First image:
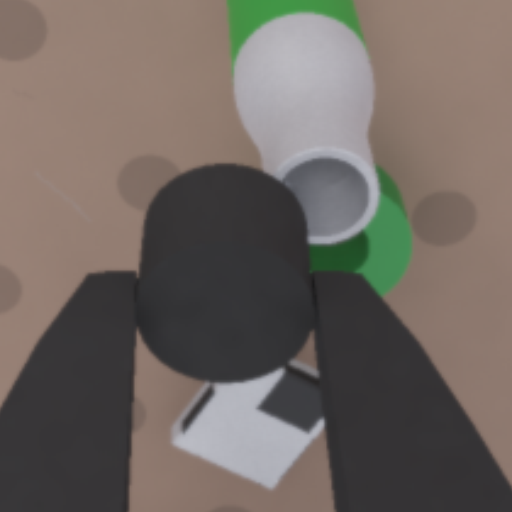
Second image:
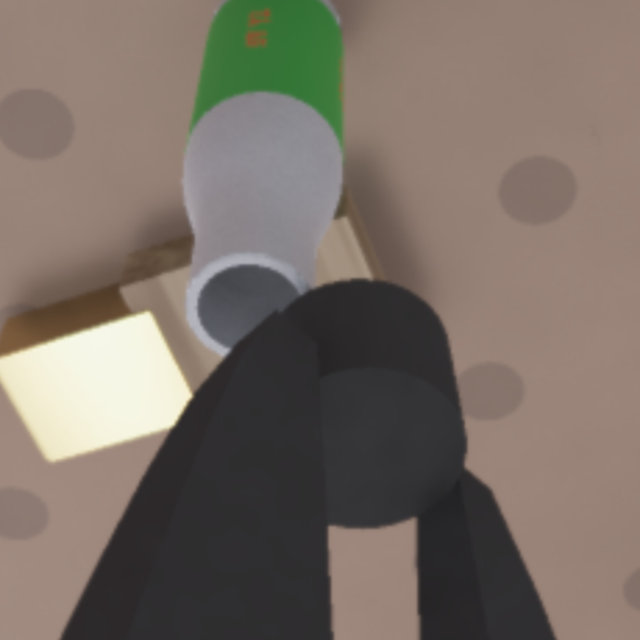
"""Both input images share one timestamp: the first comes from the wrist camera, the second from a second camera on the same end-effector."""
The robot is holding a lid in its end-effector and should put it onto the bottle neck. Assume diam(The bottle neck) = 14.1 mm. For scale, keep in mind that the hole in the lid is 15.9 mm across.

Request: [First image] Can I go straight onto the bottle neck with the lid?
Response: Not yet. Tilt the lid's rear end 2.1° right, pivoting on its leading end. Move the lid 13 mm right and 3 mm to the near side. Then slide it straight on.

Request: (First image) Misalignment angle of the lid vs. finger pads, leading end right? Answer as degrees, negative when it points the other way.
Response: 1.9
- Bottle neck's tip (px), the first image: (323, 197)
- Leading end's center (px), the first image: (225, 231)
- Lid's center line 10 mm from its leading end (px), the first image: (224, 280)
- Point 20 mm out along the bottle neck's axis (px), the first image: (339, 292)
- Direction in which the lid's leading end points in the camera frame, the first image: [0.03, -0.51, 0.86]
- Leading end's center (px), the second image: (356, 356)
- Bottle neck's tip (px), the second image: (249, 309)
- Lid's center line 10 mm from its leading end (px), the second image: (361, 411)
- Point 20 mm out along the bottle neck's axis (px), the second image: (239, 422)
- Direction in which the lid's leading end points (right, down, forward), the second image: [-0.03, -0.51, 0.86]
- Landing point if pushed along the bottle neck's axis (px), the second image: (356, 351)
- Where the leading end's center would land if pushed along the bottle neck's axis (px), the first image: (225, 227)

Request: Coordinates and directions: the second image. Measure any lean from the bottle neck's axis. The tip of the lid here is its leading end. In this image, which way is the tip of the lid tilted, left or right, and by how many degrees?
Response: Left, 2.7 degrees
